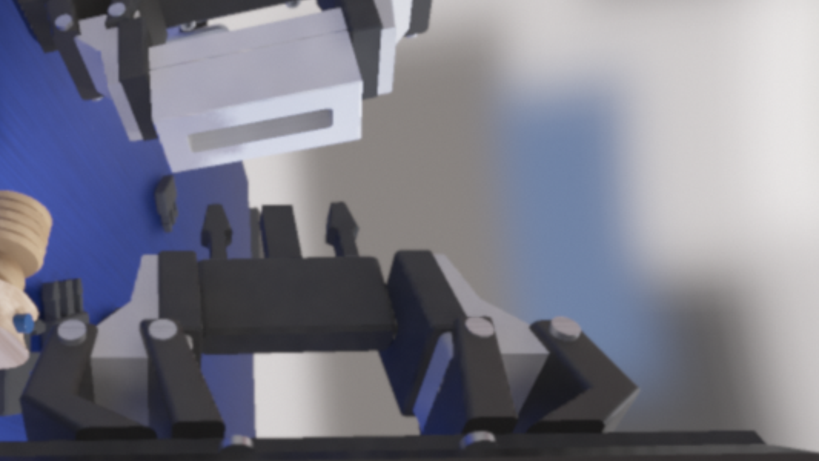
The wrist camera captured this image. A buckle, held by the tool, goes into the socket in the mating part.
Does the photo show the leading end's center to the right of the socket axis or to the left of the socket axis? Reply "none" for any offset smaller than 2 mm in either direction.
none

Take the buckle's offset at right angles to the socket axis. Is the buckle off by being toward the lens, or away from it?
Away from the lens, 1.5 mm.

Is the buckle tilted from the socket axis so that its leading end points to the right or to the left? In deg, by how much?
right, 0.2°

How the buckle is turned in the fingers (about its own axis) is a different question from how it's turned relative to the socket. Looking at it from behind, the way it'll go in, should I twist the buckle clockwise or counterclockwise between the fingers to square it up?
clockwise

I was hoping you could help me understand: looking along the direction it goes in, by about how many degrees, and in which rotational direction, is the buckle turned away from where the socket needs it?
12.4° clockwise

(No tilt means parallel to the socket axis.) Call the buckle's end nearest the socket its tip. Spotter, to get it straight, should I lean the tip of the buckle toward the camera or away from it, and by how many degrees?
Toward the camera, 8.7°

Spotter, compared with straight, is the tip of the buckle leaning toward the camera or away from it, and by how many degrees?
Away from the camera, 8.7°
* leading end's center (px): (275, 212)
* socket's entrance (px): (259, 131)
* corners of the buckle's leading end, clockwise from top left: (207, 204), (346, 201), (340, 220), (206, 222)
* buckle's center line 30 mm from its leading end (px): (293, 319)
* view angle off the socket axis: 49.2°
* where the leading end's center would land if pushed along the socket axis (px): (261, 134)
